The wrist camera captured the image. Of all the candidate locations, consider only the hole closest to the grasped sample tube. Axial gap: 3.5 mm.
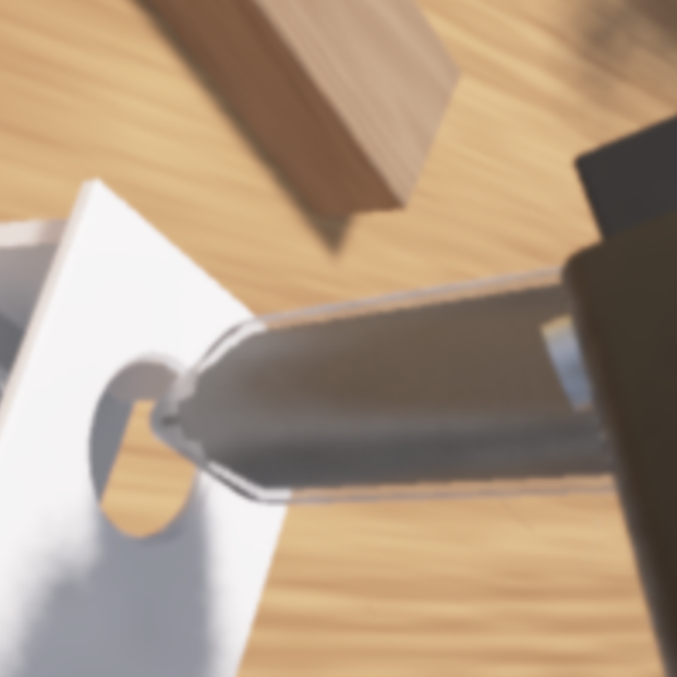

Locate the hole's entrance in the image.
(155, 448)
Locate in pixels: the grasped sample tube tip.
(166, 420)
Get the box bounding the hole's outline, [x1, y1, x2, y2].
[94, 360, 211, 537]
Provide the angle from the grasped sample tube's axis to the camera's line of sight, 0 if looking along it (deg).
37°
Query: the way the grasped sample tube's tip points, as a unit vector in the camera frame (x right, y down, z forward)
[-0.62, 0.10, 0.78]
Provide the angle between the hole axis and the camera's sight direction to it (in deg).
48°
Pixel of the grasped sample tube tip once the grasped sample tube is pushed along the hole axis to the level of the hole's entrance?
(141, 420)
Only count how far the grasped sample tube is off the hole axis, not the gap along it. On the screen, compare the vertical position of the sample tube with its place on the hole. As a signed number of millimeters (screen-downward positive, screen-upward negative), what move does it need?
+3 mm
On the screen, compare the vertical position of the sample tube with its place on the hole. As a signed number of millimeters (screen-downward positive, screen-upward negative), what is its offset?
-3 mm
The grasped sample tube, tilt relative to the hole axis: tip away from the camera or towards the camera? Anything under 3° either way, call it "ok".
away
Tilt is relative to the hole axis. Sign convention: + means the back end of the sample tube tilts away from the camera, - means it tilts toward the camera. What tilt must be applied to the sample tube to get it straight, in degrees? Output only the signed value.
+12
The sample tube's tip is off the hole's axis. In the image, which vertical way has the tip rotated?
Down
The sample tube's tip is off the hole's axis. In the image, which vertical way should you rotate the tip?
Up
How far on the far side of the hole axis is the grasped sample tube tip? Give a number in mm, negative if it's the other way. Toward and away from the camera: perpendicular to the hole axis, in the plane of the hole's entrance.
-2
